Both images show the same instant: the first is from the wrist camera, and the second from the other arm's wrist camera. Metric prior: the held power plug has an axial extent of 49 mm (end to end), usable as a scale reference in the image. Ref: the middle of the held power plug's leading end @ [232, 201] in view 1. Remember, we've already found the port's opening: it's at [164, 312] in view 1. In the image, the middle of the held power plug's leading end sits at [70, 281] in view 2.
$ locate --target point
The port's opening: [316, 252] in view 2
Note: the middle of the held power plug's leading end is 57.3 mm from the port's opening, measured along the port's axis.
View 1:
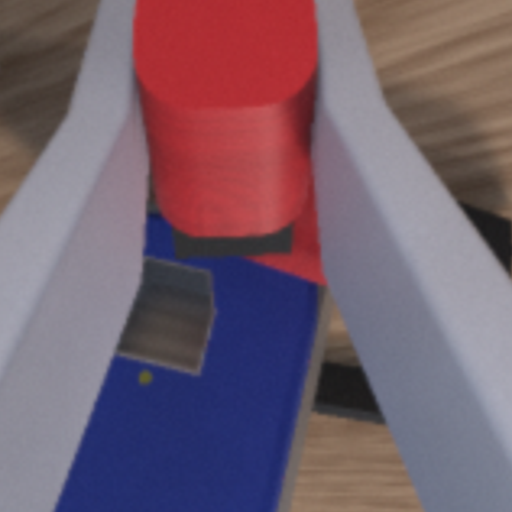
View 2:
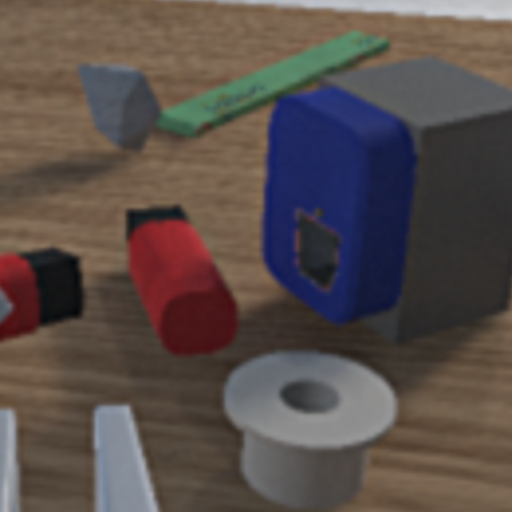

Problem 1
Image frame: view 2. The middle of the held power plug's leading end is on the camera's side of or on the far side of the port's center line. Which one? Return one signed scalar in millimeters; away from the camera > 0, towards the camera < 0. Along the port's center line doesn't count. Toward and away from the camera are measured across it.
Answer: 12.2
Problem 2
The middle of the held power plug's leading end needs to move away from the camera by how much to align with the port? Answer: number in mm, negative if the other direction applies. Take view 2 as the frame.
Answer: -12.2
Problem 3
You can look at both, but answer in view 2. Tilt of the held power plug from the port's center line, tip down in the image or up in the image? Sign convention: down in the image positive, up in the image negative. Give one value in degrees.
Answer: 1
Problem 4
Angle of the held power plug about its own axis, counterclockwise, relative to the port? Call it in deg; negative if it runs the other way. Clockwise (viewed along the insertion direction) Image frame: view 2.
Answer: 16
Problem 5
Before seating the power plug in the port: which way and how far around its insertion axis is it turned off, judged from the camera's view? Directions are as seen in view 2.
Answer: counterclockwise 16°
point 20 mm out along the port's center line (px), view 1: [153, 272]
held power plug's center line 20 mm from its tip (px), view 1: [230, 140]
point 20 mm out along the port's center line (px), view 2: [245, 271]
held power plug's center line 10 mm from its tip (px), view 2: [29, 291]
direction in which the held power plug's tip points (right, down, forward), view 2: [0.89, -0.18, 0.41]
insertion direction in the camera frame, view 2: [0.88, -0.19, 0.44]
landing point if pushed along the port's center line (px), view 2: [281, 230]
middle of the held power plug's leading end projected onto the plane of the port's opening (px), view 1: [248, 330]
